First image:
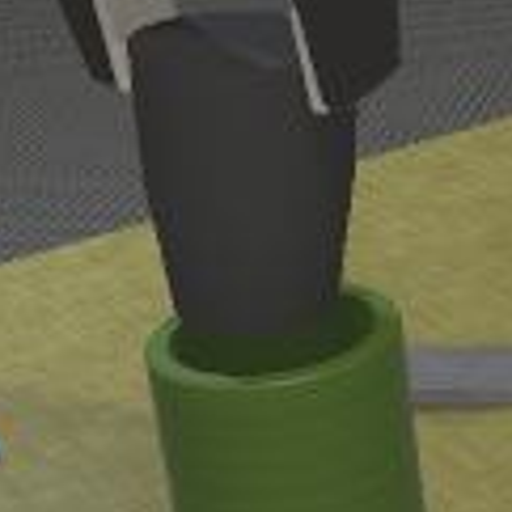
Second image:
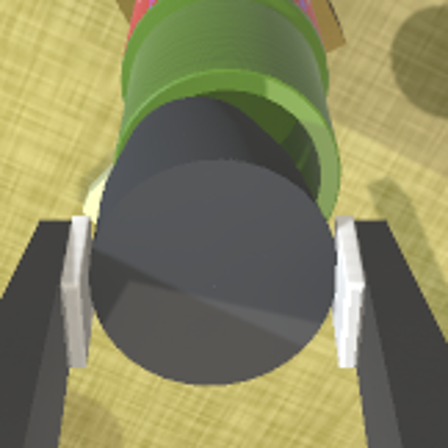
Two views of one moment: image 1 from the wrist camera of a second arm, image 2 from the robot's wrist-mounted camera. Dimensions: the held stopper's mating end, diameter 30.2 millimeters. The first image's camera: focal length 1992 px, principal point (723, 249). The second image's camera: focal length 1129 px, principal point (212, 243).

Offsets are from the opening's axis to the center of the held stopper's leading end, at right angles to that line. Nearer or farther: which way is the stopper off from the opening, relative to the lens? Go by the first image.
Farther
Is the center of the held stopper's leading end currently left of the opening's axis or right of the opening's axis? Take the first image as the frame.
left
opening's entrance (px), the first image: (273, 330)
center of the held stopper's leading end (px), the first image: (256, 303)
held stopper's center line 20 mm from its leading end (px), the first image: (250, 176)
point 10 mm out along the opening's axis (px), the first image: (264, 267)
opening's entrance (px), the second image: (227, 179)
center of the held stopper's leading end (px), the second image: (196, 167)
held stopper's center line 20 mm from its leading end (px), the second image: (204, 215)
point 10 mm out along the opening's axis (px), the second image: (227, 205)
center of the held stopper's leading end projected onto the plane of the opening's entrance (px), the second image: (196, 162)
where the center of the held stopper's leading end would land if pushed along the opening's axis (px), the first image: (258, 317)
